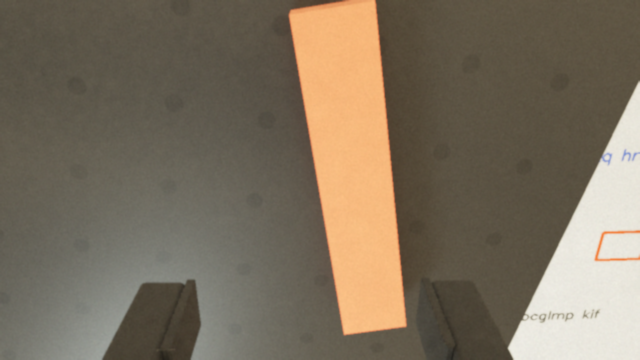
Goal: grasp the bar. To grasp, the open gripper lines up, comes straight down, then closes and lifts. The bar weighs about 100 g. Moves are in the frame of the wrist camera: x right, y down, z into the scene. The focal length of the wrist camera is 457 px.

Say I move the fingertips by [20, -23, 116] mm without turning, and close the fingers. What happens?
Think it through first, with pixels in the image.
Open fingertips: [304, 187] and [406, 187]
Their height above the table: 13 mm
Way in: clear.
The fingers overlap it by 8 mm from their tips.
Width at the pads: 35 mm
Once gripped, the pads press on it about 10° from head-on.
Weight: about 100 g
Center of mass: [354, 185], 0 mm horizontally from the middle of where it's gripped
The pads can hold that.
Answer: It's held firmly, and lifts cleanly.

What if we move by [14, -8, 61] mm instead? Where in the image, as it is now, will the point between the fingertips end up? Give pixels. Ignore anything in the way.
[351, 233]

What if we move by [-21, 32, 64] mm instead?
[254, 340]

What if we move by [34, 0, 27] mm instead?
[430, 275]
